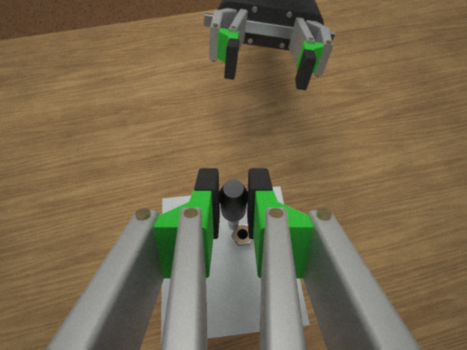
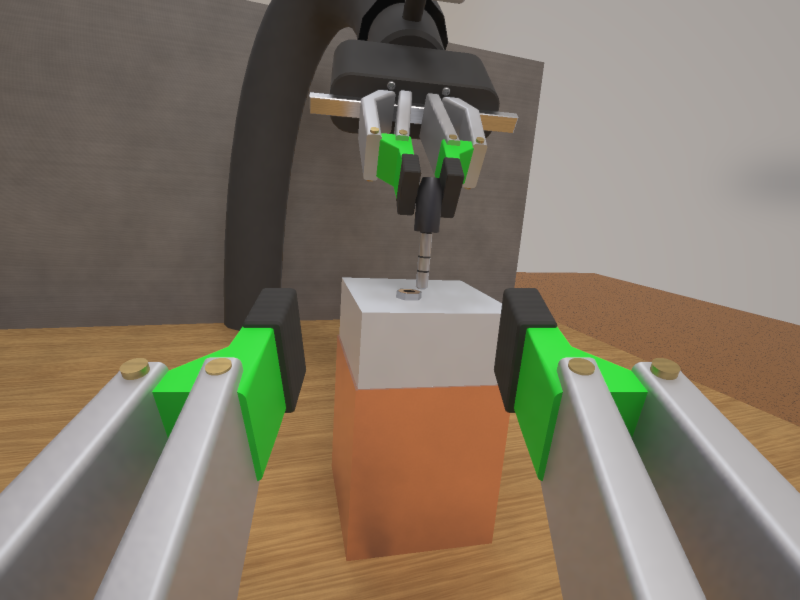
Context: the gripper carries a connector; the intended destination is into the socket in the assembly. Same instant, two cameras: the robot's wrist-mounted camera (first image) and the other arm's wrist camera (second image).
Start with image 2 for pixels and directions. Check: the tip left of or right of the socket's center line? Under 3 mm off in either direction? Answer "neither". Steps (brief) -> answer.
Tip at [421, 288], socket at [409, 291]
Gap along the axis ≈ 2.8 mm
Pushed straight in, it lands at [421, 293]
Its miss has a component of 12.0 px right
Scale that way ≈ 1.88 px/mm
Offset = 12.0 / 1.88 = 6.4 mm
Answer: Right

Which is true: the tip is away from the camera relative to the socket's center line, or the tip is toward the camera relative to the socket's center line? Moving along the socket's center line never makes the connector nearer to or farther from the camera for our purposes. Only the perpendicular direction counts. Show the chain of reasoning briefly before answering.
Image 2: tip at [421, 288], socket at [409, 291]
Image 1: tip at [233, 225], socket at [242, 234]
Let g be the gap along the axis, d the offset away from image 2's camera, and s the offset to the right in image 2
s ≈ 6.4 mm
In image 2 it looks 2.0 mm out along the axis: 0.98 g + 0.21 d = 2.0
In image 1 it looks 4.4 mm out along the axis: 0.24 g - 0.97 d + 0.03 s = 4.4
Solving: g = 2.8 mm, d = -3.6 mm
Answer: Toward
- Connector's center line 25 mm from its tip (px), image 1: [233, 212]
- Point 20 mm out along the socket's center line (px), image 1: [243, 225]
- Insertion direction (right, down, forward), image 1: [0.00, 0.45, 0.89]
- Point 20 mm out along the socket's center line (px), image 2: [412, 254]
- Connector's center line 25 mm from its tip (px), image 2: [425, 241]
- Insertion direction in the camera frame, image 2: [-0.07, 0.97, 0.23]
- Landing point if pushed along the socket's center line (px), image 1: [233, 226]
